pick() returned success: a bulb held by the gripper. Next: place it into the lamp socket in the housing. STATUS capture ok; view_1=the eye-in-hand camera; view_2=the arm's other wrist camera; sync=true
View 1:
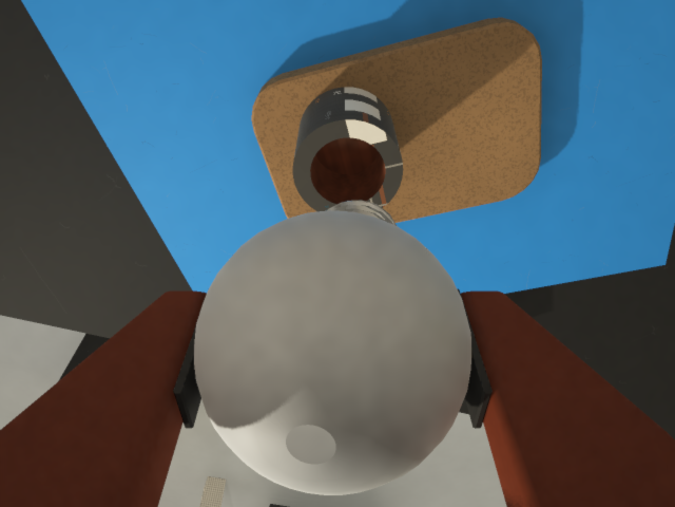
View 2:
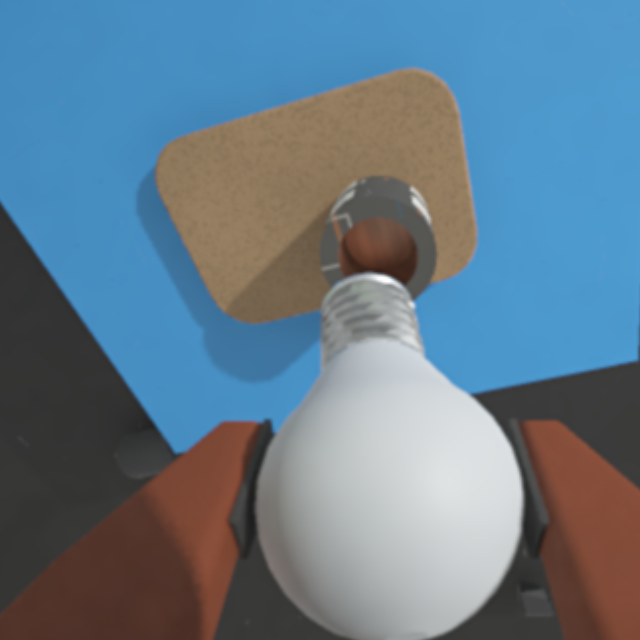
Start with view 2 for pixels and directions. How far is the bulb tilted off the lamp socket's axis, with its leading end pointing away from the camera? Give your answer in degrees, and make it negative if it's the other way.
-14

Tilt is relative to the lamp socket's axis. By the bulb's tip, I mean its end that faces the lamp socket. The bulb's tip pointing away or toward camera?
toward

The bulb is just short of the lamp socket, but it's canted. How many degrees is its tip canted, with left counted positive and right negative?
+8°

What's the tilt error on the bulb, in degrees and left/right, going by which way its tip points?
8° left

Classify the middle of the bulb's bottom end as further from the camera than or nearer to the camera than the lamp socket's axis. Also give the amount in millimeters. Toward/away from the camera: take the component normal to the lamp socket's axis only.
0.0 mm

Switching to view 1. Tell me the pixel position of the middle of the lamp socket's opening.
(347, 173)

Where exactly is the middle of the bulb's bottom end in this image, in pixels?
(356, 239)

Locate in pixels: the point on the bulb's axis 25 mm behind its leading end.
(343, 299)

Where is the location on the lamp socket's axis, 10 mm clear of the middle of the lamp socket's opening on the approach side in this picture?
(348, 193)

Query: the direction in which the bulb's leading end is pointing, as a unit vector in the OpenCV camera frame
[0.12, -0.38, 0.92]

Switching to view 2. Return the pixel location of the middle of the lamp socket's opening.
(378, 258)

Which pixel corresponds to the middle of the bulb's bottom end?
(366, 310)

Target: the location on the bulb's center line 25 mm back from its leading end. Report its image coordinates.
(380, 421)

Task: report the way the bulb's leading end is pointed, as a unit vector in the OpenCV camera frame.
[-0.12, -0.75, 0.65]

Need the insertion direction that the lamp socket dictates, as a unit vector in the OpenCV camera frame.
[0.00, -0.56, 0.83]

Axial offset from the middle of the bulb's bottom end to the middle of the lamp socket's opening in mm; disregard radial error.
27.5 mm

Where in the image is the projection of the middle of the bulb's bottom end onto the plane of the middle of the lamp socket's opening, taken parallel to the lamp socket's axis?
(372, 257)

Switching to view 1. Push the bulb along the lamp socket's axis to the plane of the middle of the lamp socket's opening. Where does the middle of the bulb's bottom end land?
(353, 173)

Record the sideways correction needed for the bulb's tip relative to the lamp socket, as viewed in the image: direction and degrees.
Left, 6°

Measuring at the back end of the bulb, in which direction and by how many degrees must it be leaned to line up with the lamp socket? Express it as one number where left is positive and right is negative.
-6°

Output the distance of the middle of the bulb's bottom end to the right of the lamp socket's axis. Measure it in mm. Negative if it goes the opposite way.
1.3

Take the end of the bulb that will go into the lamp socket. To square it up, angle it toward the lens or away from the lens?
Toward the lens
